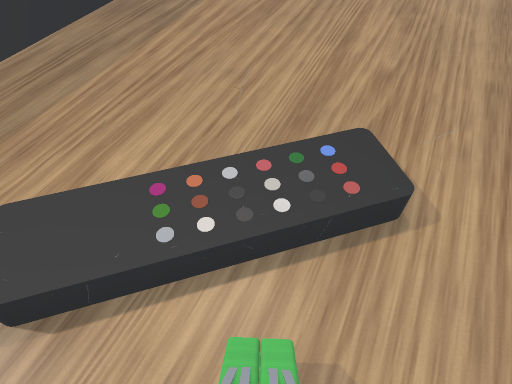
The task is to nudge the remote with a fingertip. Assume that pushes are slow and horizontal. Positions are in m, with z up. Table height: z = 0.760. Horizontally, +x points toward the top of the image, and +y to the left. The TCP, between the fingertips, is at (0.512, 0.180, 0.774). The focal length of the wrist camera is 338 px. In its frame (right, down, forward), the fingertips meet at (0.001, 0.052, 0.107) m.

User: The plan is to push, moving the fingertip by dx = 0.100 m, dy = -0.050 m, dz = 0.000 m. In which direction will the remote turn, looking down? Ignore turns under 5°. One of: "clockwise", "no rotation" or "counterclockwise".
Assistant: counterclockwise
